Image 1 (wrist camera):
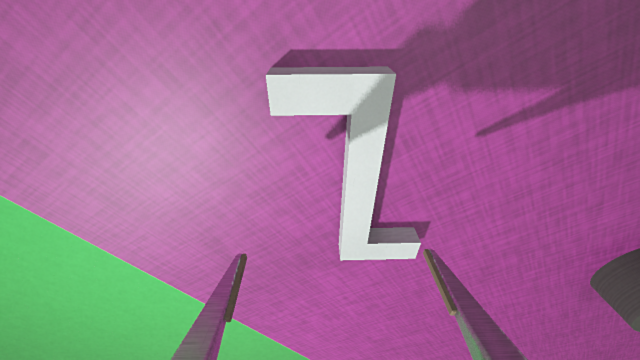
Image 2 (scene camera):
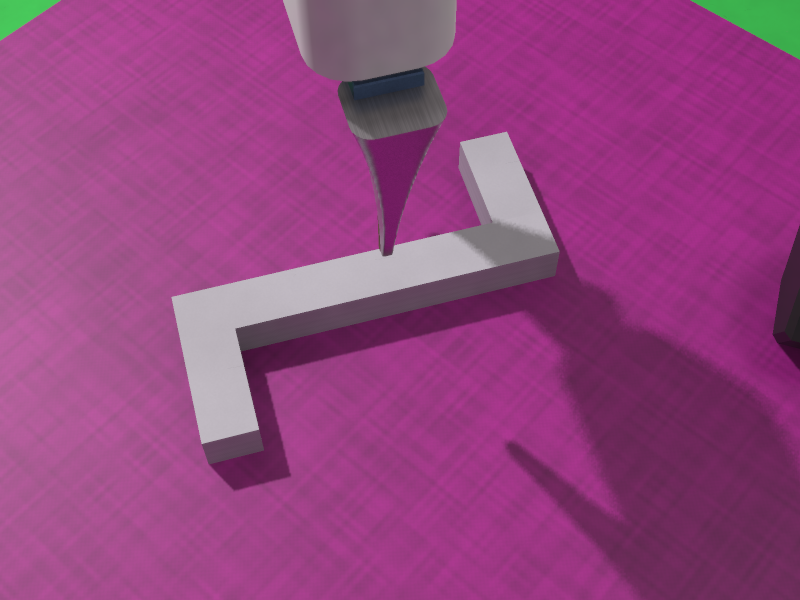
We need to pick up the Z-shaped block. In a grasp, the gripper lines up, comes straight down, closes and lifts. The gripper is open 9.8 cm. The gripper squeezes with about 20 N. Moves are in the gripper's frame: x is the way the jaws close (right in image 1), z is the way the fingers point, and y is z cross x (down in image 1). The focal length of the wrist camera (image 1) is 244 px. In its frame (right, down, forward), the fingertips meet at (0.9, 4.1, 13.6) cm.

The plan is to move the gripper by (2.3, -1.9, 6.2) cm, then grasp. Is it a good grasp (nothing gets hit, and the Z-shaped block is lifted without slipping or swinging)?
Yes.
